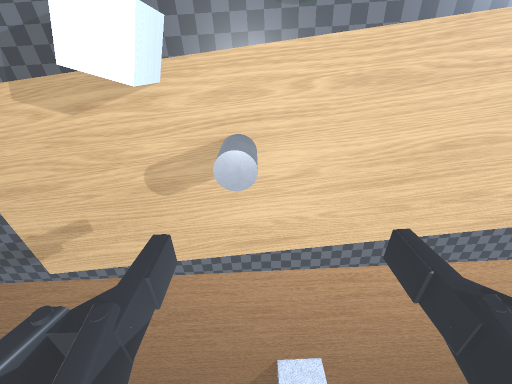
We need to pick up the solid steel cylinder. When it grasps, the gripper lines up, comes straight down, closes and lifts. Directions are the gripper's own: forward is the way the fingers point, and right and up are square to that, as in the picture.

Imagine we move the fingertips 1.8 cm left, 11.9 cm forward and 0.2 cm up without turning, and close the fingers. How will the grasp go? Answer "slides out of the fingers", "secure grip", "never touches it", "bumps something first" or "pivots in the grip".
secure grip

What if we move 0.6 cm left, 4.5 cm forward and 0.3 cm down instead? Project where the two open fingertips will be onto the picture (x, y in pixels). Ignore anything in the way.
[188, 200] and [336, 196]

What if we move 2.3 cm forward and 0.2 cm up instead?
[187, 214] and [364, 210]

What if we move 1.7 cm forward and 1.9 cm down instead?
[191, 252] and [360, 248]
